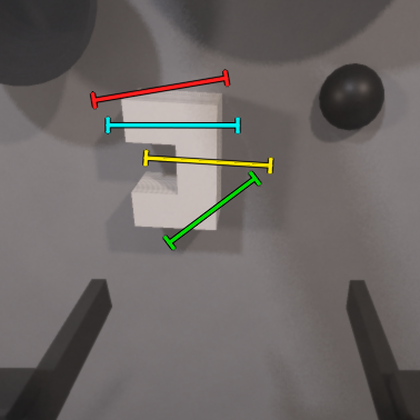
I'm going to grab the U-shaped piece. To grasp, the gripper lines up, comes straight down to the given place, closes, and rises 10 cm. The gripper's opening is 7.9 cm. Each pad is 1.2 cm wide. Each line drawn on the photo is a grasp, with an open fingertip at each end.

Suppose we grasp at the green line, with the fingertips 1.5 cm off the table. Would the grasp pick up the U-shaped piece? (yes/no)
no
